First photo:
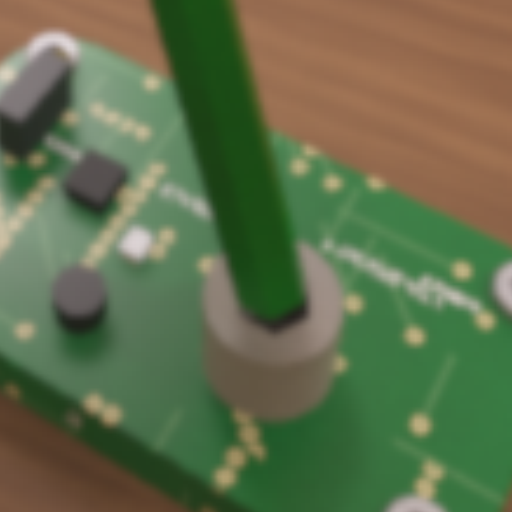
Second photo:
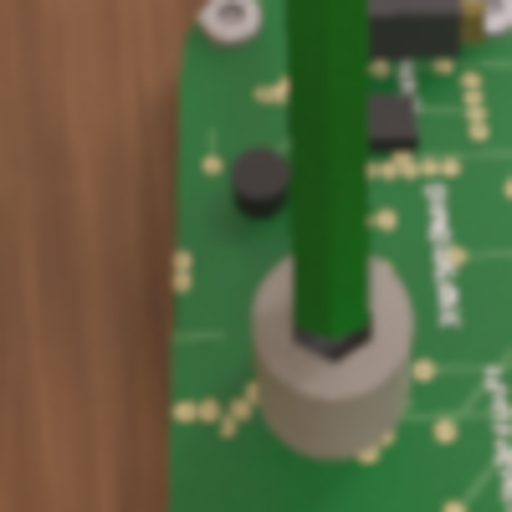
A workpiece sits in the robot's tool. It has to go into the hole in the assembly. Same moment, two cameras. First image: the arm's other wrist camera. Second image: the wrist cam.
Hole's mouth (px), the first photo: [273, 297]
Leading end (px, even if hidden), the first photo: [272, 290]
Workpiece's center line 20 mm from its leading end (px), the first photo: [230, 139]
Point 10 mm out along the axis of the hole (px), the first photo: [278, 235]
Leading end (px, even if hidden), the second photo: [331, 310]
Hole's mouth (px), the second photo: [332, 319]
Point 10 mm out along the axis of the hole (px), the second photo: [332, 252]
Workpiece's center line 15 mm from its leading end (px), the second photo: [329, 167]
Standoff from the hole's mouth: 1.0 mm
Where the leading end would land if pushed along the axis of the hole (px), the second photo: [331, 317]
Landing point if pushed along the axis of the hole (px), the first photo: [271, 296]
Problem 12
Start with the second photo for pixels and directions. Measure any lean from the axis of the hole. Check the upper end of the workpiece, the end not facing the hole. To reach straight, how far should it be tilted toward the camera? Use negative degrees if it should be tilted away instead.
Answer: 16°
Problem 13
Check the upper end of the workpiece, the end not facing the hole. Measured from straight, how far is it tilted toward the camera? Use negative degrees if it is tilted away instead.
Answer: -16°
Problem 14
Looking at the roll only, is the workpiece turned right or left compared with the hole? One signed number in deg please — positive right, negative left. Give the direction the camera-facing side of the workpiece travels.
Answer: -3
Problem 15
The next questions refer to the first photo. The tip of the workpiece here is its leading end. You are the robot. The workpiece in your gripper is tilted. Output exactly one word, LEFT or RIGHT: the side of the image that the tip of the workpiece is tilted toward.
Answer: RIGHT
